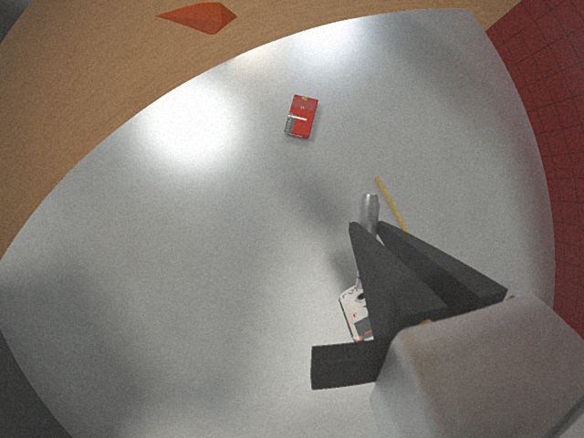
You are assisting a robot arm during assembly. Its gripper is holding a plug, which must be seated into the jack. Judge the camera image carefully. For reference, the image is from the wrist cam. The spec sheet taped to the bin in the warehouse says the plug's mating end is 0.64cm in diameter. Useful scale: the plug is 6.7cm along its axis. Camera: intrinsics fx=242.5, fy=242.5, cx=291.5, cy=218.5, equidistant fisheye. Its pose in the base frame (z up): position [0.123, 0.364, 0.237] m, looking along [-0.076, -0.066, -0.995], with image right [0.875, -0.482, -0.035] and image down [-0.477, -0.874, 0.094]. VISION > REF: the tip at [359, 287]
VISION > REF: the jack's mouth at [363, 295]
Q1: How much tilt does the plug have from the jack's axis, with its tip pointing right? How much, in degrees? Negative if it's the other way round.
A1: -28

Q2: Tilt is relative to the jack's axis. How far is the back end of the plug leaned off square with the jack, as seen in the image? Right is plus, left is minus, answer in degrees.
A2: 28°

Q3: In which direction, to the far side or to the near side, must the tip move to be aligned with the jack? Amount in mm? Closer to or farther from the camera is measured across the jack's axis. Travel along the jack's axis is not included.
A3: 0.4 mm to the near side

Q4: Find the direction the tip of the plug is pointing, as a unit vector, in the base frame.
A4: [-0.46, -0.85, -0.25]

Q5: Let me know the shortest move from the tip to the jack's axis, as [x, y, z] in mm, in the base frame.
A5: [-0.5, 0.0, 0.4]

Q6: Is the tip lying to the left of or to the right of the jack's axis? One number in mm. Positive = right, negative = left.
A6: 0.5

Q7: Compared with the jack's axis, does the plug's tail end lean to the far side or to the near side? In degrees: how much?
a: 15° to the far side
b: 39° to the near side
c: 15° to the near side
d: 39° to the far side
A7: c

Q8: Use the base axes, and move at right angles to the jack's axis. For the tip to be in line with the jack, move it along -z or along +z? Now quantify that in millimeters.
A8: 0.4 mm +z
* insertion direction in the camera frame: [0.48, 0.87, 0.07]
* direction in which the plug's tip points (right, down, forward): [0.02, 0.94, 0.34]
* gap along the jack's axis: 6.7 mm
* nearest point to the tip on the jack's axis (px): [359, 288]
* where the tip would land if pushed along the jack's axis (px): [363, 295]
